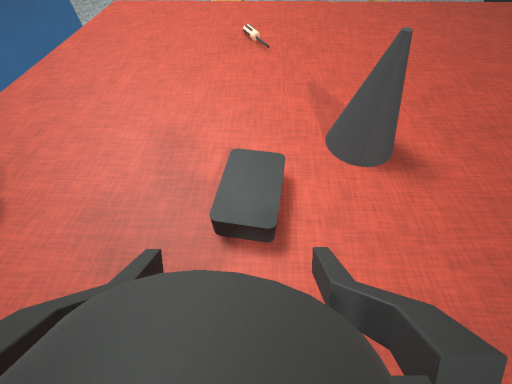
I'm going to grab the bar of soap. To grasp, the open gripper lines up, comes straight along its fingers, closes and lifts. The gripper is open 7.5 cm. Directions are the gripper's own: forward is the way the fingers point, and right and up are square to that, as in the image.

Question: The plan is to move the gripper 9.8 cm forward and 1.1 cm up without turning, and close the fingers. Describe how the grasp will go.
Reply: It's held firmly, and lifts cleanly.
